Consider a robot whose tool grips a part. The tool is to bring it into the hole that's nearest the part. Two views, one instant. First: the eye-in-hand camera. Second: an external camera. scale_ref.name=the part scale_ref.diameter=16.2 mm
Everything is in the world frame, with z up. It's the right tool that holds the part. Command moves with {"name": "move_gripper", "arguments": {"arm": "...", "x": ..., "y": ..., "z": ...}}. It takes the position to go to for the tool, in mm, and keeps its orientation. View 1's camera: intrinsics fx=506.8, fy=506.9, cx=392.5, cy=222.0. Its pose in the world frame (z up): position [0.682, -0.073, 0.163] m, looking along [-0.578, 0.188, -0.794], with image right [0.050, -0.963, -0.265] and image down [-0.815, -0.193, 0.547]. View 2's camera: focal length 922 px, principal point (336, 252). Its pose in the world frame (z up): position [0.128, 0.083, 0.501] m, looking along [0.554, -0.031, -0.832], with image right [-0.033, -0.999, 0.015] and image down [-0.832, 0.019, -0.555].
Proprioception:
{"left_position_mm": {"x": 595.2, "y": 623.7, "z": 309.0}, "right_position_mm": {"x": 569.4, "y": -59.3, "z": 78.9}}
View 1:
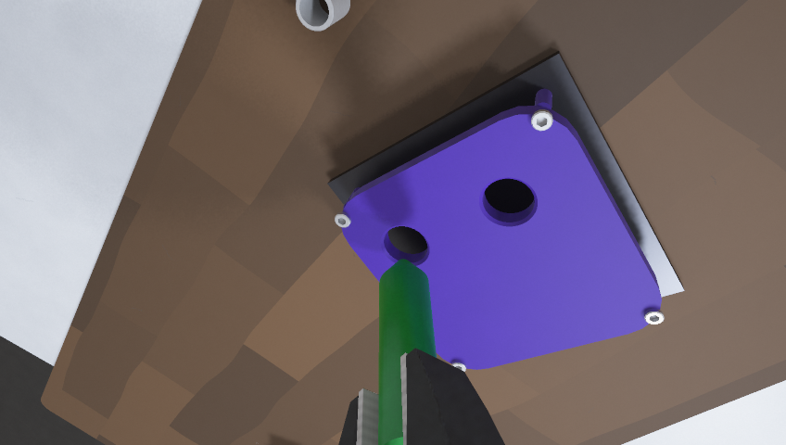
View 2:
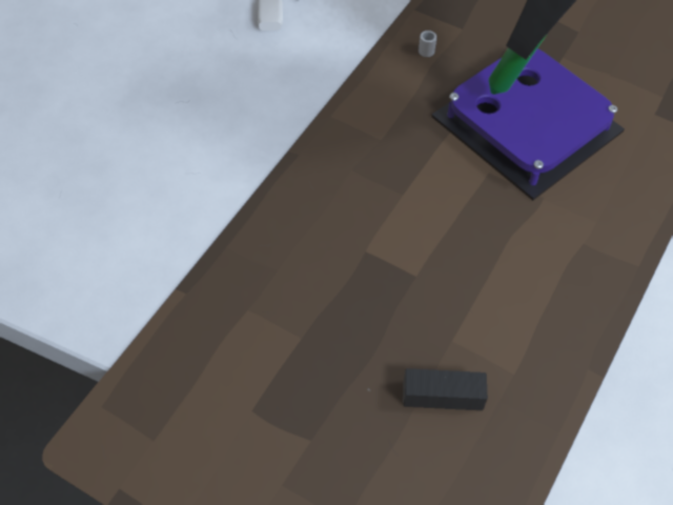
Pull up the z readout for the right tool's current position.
78.9 mm
